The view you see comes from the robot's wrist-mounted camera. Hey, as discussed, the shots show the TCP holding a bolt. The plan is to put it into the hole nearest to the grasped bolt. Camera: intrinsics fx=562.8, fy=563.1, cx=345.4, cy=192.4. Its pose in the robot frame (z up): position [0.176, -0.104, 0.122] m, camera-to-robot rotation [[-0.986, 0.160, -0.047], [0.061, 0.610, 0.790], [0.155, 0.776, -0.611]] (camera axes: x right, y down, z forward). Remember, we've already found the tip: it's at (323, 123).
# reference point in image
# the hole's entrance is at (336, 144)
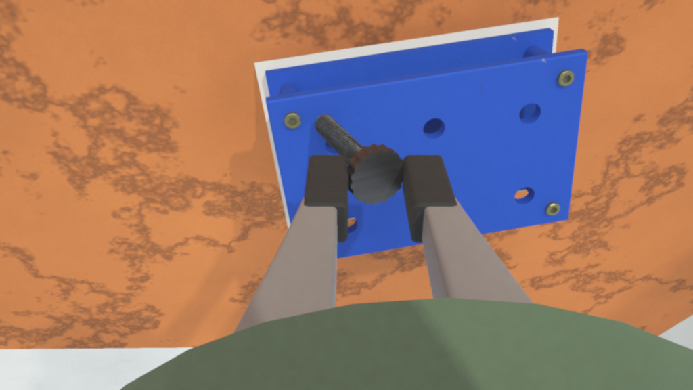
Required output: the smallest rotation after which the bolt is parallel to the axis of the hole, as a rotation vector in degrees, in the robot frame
[0, 14, 5]

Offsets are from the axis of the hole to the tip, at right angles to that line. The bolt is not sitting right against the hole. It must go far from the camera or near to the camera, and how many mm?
Far from the camera, by 7.0 mm.

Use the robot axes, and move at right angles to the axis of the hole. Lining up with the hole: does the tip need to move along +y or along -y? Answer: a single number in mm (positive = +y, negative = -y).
+6.4

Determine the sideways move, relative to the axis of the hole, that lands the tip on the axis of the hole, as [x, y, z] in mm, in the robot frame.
[-2.5, 6.4, 2.4]

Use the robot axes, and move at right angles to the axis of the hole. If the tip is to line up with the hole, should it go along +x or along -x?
-x

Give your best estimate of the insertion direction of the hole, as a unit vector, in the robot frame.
[0.00, 0.35, -0.94]

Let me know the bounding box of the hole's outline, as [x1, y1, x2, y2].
[325, 133, 347, 154]

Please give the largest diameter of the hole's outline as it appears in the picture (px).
23 px

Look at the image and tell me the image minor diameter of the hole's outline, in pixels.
20 px

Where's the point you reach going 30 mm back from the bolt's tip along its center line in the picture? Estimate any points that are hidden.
(377, 176)

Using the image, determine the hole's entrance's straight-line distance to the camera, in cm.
14.1 cm

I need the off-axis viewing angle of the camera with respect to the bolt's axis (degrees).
29°

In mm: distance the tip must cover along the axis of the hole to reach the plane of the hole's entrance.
1.7 mm

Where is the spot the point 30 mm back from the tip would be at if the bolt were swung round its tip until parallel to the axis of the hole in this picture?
(337, 186)

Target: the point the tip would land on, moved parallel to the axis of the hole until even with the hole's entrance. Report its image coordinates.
(323, 120)
